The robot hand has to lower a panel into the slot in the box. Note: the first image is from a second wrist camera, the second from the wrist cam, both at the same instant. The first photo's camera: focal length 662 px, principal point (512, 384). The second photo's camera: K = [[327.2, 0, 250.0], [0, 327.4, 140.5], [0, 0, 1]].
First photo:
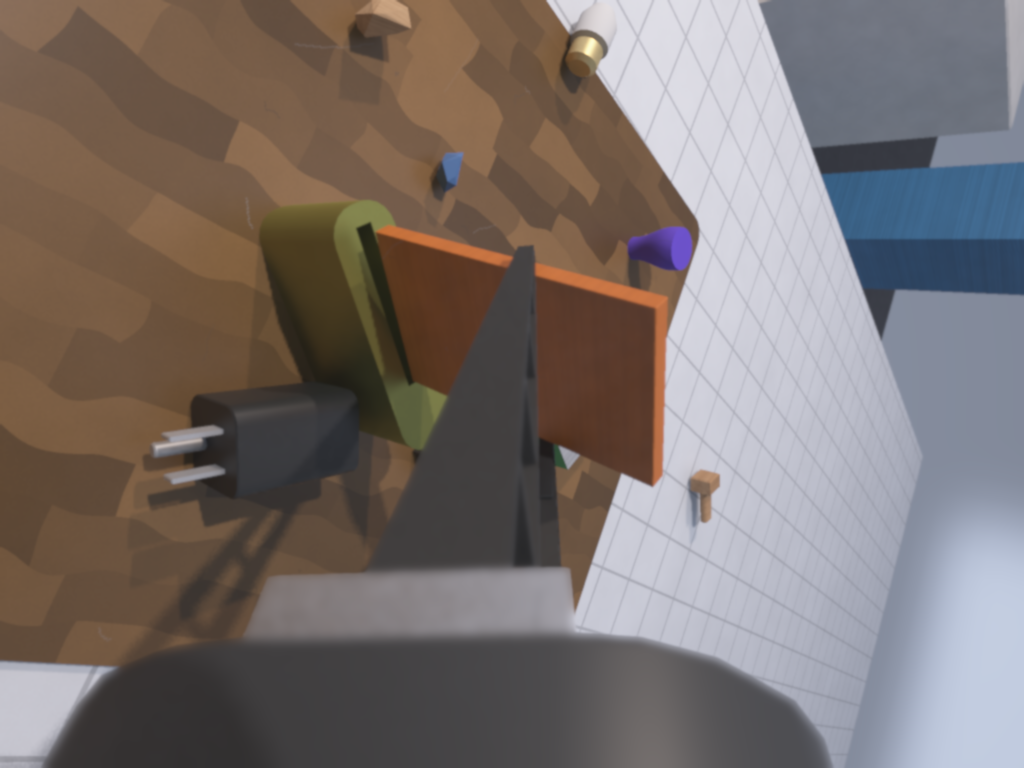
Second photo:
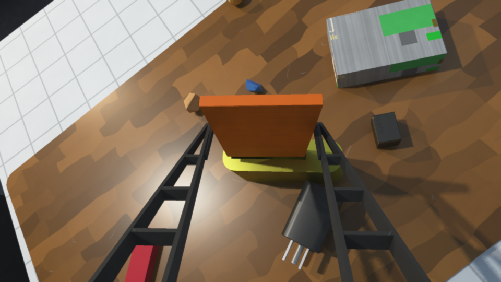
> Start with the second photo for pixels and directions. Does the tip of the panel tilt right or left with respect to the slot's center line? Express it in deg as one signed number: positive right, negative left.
-11
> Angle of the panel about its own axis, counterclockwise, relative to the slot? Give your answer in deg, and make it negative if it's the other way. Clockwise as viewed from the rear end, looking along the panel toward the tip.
3
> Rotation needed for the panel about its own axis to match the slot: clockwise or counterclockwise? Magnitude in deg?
Clockwise, 3°
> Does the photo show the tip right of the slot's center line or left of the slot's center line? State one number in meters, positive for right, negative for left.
0.000
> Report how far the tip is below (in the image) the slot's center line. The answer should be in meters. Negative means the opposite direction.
0.000
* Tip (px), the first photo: (401, 308)
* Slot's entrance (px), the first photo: (390, 308)
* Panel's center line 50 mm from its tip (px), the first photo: (522, 351)
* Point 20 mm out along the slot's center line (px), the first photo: (430, 312)
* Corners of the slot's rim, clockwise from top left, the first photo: (355, 227), (370, 221), (421, 378), (408, 386)
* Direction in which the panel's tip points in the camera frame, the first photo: [-0.77, -0.31, 0.56]
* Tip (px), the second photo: (265, 153)
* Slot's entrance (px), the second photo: (267, 155)
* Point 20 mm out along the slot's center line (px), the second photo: (261, 147)
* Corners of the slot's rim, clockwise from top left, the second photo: (231, 151), (306, 151), (305, 159), (231, 158)
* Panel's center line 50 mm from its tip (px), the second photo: (263, 130)
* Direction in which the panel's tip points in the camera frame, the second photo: [0.07, 0.29, 0.95]
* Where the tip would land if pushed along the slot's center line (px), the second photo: (267, 155)
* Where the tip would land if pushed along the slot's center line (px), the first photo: (390, 307)
